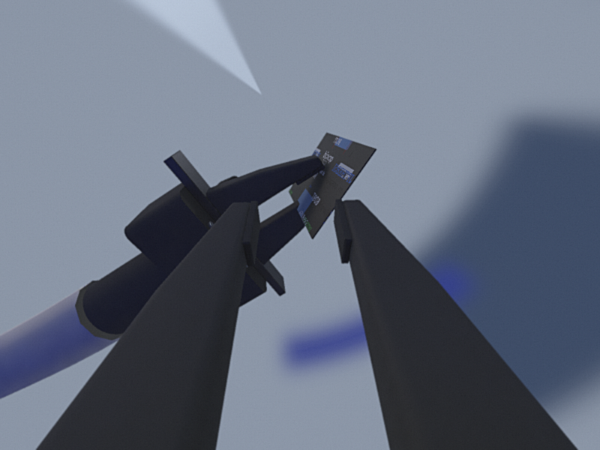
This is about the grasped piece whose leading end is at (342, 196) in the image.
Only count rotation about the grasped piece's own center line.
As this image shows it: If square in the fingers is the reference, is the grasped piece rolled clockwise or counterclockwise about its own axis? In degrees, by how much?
Counterclockwise, 25°
